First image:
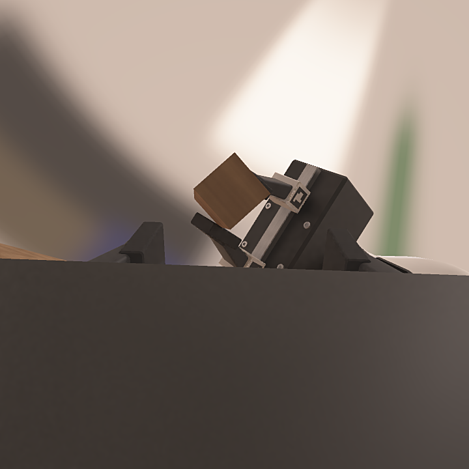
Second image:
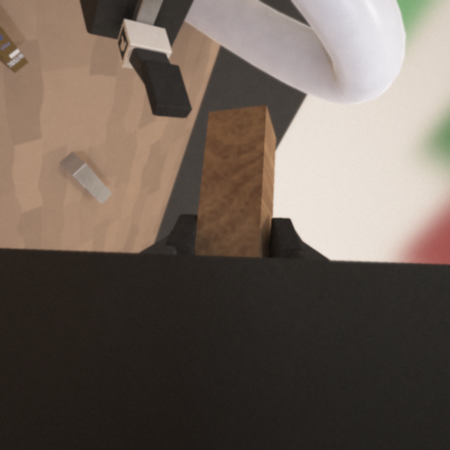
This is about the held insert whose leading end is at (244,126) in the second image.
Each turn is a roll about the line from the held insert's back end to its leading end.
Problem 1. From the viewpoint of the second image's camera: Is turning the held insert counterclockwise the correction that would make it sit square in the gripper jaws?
no
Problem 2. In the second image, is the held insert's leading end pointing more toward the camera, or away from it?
away
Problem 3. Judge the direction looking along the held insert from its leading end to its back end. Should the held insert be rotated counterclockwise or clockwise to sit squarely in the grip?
counterclockwise
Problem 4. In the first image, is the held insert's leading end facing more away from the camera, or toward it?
toward
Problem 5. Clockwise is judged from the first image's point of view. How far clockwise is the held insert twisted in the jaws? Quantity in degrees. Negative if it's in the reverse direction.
16
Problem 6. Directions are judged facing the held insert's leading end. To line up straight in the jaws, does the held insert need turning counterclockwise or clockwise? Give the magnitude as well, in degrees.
16° counterclockwise
